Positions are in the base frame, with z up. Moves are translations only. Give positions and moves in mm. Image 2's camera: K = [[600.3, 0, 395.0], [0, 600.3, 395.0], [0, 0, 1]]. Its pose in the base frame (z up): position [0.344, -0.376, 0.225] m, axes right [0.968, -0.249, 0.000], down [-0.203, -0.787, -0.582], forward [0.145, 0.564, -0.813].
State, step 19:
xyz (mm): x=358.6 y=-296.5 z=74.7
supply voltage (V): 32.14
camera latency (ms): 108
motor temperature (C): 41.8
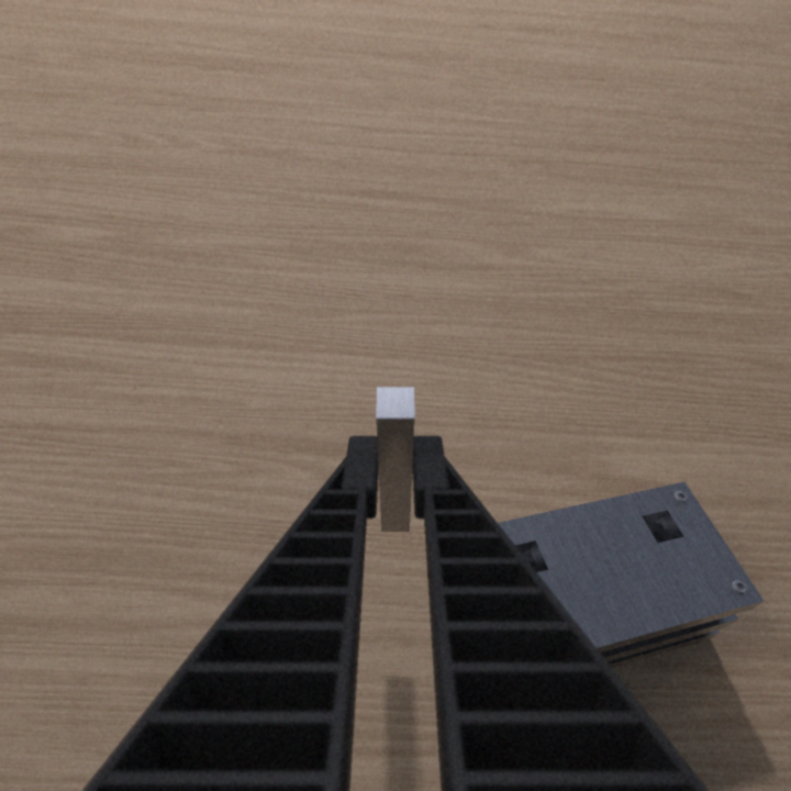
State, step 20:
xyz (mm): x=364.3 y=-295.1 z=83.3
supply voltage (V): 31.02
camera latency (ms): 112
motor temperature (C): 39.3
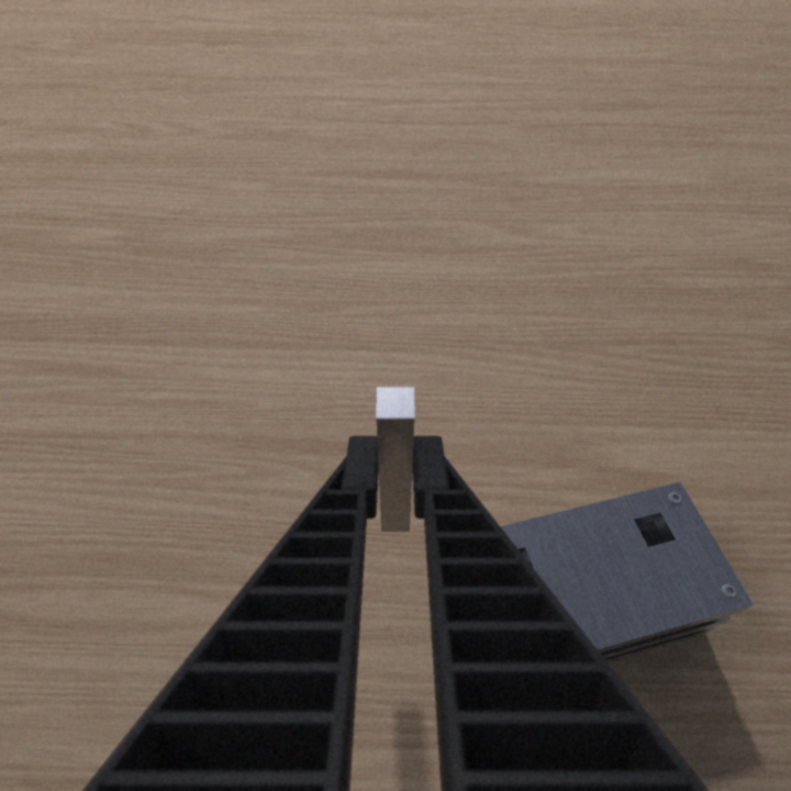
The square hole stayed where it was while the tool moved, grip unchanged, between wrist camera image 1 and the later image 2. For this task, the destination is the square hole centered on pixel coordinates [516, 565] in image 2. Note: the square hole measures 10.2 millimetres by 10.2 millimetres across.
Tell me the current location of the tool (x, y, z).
x=364.3 y=-295.1 z=83.3

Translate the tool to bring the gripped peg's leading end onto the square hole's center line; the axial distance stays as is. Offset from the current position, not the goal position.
x=34.9 y=-20.9 z=0.0

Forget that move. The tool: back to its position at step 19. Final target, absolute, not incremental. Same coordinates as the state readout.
x=358.6 y=-296.5 z=74.7

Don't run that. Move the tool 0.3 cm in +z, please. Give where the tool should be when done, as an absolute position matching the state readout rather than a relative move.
x=364.3 y=-295.1 z=86.3

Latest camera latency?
112 ms
